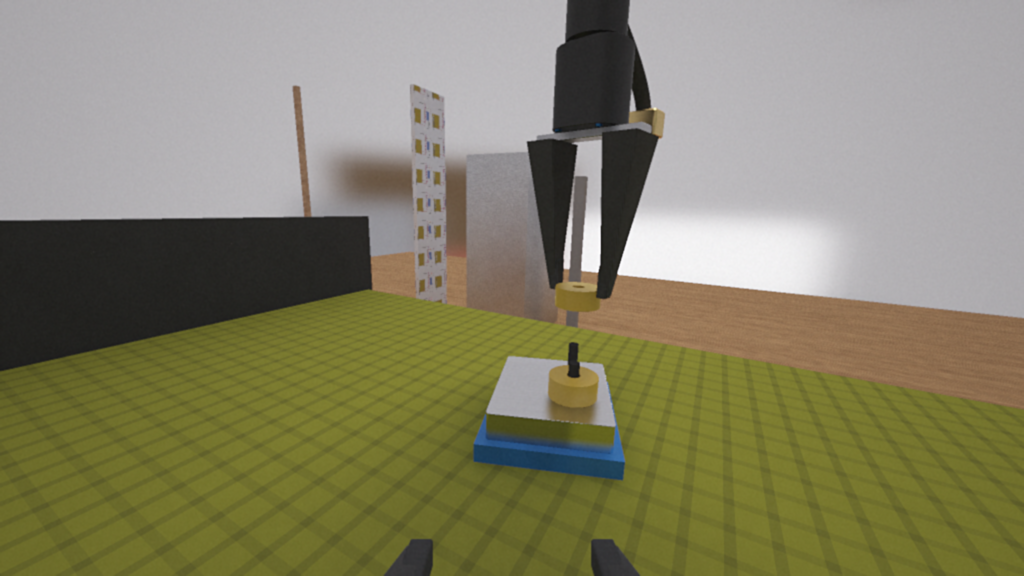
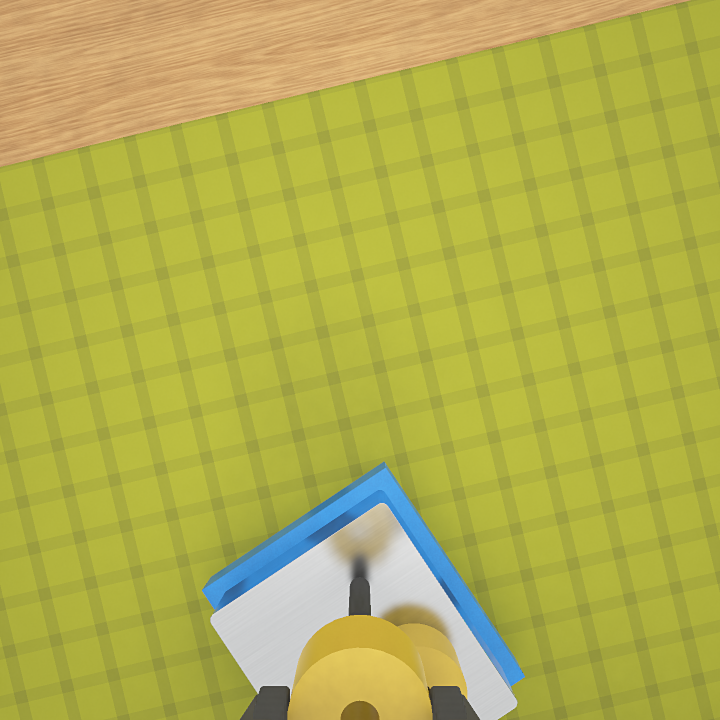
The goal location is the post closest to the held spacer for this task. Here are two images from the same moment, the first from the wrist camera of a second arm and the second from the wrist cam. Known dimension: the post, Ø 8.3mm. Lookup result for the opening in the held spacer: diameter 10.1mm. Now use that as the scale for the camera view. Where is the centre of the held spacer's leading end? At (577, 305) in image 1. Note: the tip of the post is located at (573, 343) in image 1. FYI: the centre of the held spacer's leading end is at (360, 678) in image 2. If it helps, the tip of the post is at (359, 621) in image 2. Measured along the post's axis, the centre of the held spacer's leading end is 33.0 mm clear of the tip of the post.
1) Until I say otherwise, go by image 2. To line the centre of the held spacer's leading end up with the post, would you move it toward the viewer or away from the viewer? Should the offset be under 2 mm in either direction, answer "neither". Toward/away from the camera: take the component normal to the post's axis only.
neither
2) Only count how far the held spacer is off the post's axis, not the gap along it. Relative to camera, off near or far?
Near
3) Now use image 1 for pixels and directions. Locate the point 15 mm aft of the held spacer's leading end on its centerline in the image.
(578, 288)
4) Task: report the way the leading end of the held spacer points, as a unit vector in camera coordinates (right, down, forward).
[-0.03, 0.98, 0.22]
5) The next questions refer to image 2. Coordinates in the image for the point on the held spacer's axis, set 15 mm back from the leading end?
(360, 716)
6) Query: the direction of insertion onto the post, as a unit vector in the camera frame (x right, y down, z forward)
[0.00, 0.00, 1.00]
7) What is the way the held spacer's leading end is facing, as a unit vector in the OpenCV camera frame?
[0.00, 0.00, 1.00]
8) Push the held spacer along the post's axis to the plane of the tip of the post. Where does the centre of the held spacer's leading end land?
(360, 617)
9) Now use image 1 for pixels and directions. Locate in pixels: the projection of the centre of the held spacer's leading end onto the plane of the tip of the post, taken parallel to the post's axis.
(574, 343)
